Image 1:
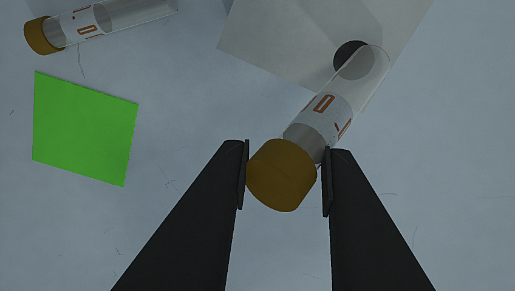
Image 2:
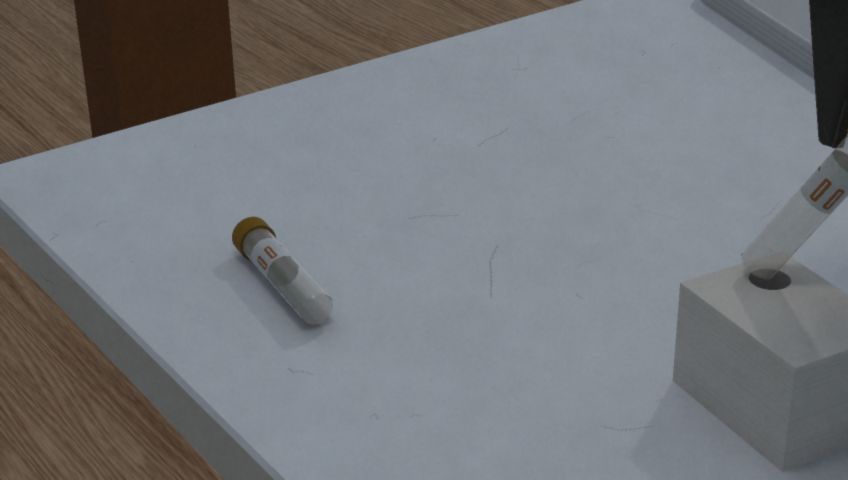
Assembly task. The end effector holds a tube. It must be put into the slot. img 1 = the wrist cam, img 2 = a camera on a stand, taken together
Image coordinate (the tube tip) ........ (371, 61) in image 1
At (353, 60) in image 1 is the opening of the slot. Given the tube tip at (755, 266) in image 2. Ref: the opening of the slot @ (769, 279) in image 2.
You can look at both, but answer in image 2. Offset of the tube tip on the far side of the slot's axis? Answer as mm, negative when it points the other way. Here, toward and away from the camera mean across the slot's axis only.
2
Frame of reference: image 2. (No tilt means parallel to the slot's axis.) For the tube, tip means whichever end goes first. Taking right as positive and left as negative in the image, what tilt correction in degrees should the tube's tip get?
32°
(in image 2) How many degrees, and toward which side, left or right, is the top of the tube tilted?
32 degrees, right
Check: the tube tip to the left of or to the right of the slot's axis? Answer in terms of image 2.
left
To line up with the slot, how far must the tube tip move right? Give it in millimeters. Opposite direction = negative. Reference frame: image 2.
6
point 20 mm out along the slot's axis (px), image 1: (362, 76)
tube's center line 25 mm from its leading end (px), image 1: (345, 94)
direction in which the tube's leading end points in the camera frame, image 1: [0.55, -0.58, 0.61]
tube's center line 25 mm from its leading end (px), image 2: (797, 221)
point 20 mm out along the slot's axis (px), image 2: (775, 232)
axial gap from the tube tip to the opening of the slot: 4 mm
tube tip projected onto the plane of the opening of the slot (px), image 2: (754, 275)
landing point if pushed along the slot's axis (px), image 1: (369, 59)
